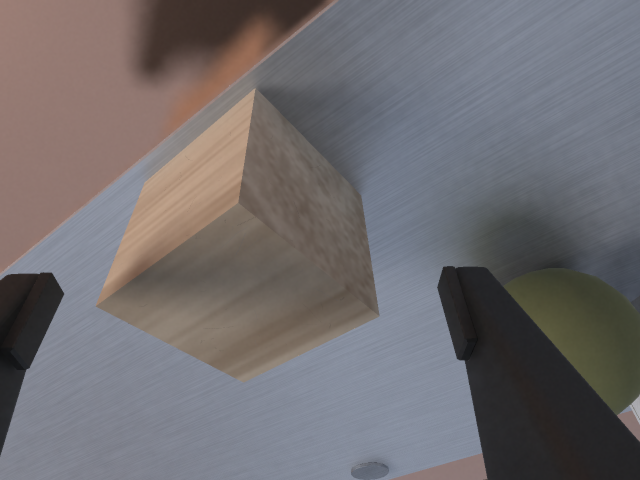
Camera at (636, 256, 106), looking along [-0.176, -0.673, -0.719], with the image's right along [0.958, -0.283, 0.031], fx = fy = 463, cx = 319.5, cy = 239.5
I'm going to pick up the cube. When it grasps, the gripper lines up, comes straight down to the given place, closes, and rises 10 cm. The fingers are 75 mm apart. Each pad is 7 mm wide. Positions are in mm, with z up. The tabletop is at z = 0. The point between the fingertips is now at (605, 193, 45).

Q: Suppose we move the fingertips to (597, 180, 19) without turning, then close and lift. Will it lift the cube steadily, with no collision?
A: Yes.

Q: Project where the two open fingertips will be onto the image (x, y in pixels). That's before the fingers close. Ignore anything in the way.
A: (101, 244) and (390, 240)

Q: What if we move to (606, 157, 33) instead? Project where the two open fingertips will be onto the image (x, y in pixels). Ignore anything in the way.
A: (166, 333) and (446, 328)

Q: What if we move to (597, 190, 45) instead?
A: (34, 299) and (400, 293)

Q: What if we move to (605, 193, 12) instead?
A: (109, 180) and (411, 177)

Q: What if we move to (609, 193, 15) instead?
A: (119, 184) and (429, 181)
